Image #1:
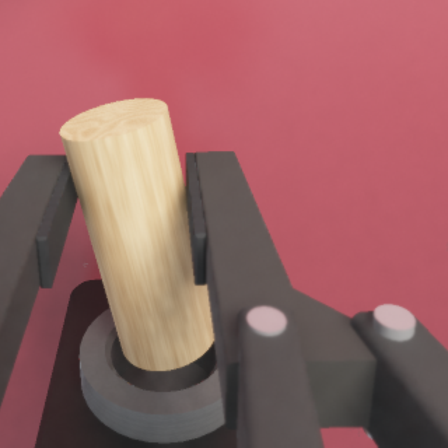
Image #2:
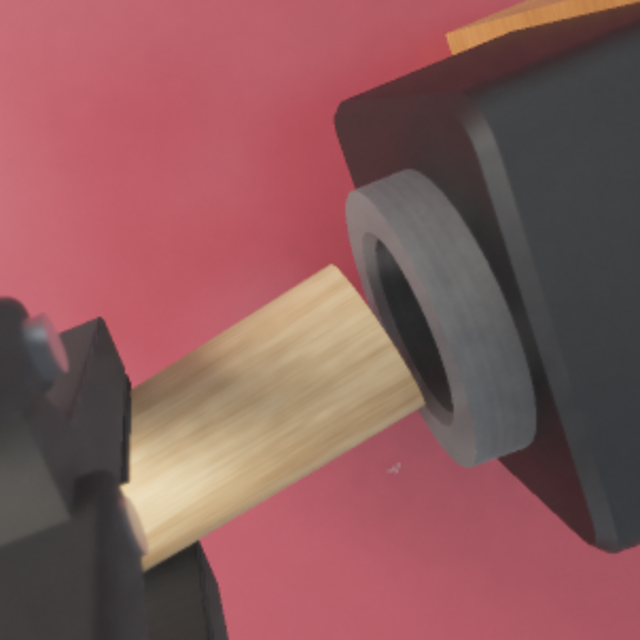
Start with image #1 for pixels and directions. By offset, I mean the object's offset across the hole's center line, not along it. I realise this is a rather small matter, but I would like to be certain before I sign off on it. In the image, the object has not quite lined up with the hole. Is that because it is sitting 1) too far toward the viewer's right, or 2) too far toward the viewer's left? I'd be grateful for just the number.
1
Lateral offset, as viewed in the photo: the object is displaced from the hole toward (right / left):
Right
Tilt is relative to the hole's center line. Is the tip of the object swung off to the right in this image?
Yes.
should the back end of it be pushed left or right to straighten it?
right
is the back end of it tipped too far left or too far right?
left
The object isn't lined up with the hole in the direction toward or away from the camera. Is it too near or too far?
Too near
